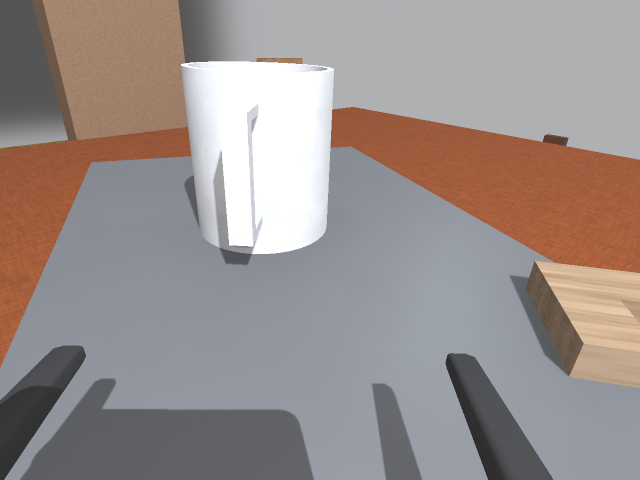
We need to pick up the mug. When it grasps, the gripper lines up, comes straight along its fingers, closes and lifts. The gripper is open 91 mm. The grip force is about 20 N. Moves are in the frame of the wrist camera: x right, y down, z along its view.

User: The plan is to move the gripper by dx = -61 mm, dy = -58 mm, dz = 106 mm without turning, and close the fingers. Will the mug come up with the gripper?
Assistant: Yes.

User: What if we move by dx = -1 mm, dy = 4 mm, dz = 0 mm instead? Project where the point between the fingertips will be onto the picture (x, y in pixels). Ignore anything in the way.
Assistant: (263, 371)
